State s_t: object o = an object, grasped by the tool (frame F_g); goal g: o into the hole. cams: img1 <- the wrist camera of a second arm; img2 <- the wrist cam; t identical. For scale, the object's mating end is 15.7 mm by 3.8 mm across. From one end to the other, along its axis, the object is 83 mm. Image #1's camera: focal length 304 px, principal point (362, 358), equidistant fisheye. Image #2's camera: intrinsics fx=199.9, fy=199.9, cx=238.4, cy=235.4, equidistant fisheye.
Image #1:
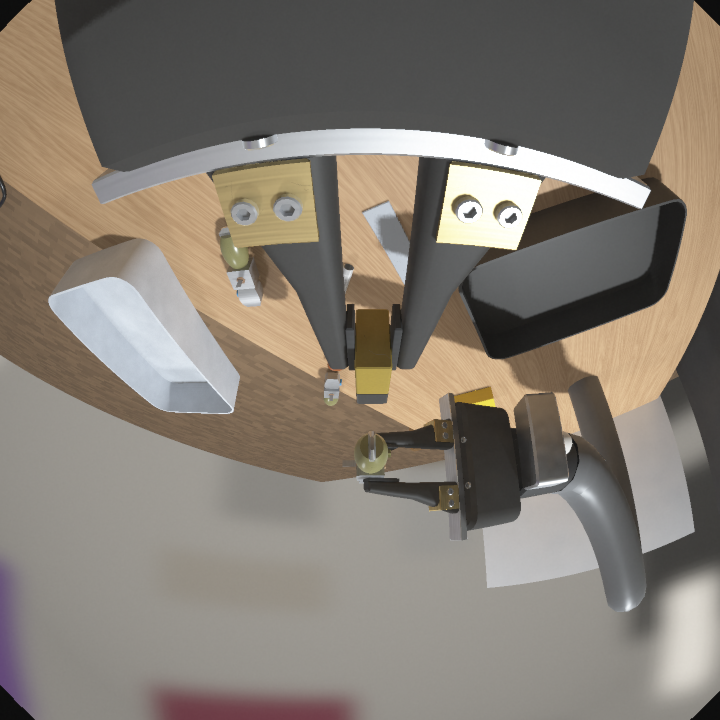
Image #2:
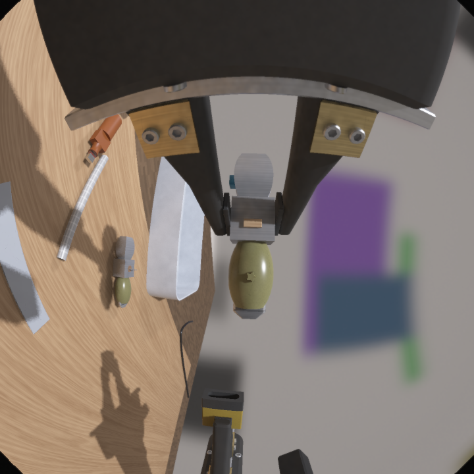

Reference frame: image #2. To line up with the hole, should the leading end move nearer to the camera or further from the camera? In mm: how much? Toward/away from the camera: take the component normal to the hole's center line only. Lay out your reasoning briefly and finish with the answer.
Image #2: leading end at (248, 318), hole at (223, 395)
Image #1: leading end at (372, 443), hole at (371, 375)
Let g be the gap along the axis, d the offset away from image #2's camera, and s the offset to the right in image #2
s ≈ 10.6 mm
In image #2 it looks 37.5 mm out along the axis: 0.79 g + 0.62 d - 0.03 s = 37.5
In image #1 it looks 1.8 mm across the axis (right is positive): -1.0 d + 0.02 s = 1.8
Solving: g = 49.1 mm, d = -1.6 mm
Answer: further, 1.6 mm
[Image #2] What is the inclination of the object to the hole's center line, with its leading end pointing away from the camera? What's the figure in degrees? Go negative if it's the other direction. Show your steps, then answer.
If it were straight, the object would be seen about 74° from end-on
It's seen about 75° from end-on
Its back end leans 75 - 74 = 1° further from the camera, so its leading end points nearer to the camera
Answer: -1
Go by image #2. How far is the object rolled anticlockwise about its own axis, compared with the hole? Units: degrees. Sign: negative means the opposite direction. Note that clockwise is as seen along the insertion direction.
-1
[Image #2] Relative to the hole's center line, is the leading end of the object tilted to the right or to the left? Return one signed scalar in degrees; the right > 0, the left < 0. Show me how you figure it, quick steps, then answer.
Leading end at (248, 318)
50 mm back along its center line: (252, 216)
If it were straight, that would be at (254, 216)
The difference has a component of 1.9 px to the left
At about 2.03 px/mm, that's 1.9 / 2.03 = 0.9 mm
Its back end leans asin(0.9 / 50) = 1° that way, so its leading end points to the right
Answer: 1
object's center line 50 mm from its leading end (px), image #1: (369, 464)
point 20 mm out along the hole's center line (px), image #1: (370, 399)
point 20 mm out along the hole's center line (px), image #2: (224, 367)
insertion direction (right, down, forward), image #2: [-0.06, 0.99, -0.14]
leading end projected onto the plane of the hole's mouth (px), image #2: (242, 398)
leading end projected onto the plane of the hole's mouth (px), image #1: (375, 401)
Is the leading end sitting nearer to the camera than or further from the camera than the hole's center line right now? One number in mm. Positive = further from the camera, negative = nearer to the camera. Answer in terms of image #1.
-10.5
